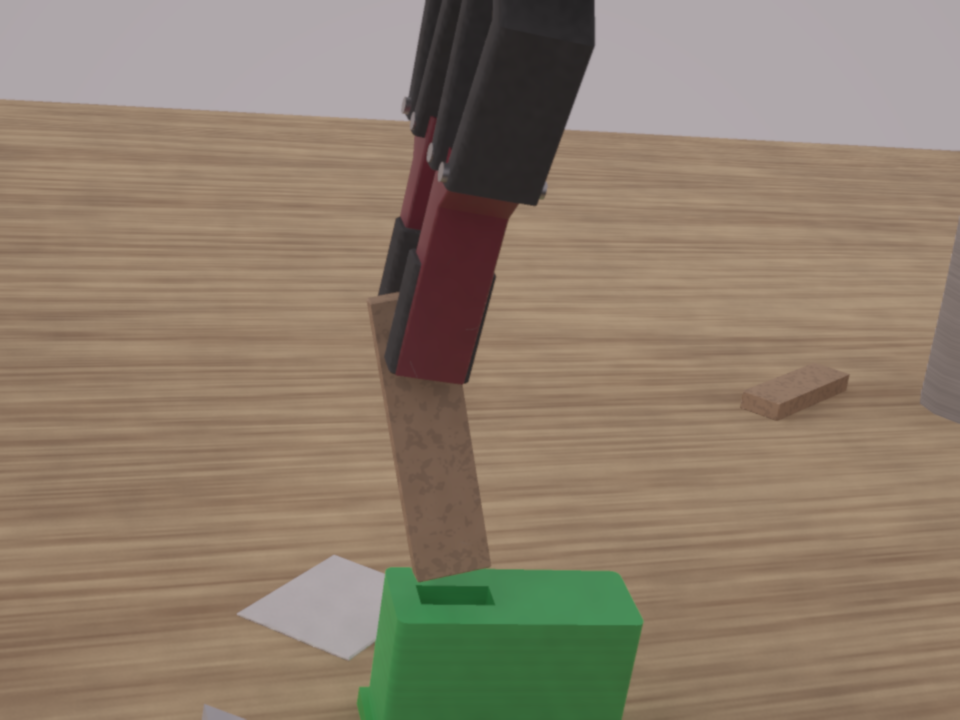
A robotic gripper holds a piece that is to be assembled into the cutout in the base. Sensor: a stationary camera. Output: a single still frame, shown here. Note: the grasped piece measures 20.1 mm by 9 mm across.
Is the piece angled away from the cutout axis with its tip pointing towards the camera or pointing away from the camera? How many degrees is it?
towards, 11 degrees

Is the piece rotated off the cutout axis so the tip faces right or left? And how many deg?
right, 18 degrees

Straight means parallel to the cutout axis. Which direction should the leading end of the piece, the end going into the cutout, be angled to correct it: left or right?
left

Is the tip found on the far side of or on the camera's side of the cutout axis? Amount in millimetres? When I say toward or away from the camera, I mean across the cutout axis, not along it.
camera's side, 0.7 mm

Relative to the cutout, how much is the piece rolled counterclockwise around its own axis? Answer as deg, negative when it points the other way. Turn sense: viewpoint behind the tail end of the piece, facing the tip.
0

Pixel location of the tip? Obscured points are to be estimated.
x=451, y=570

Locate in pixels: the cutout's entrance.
x=455, y=595

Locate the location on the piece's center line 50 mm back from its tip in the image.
x=422, y=390

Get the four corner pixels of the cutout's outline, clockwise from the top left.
x=415, y=585, x=488, y=586, x=495, y=605, x=421, y=604

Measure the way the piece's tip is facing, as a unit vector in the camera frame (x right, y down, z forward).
[0.15, 0.97, 0.21]

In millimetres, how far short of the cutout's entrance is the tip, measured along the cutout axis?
8.0 mm

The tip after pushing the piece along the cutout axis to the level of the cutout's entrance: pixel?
x=447, y=595
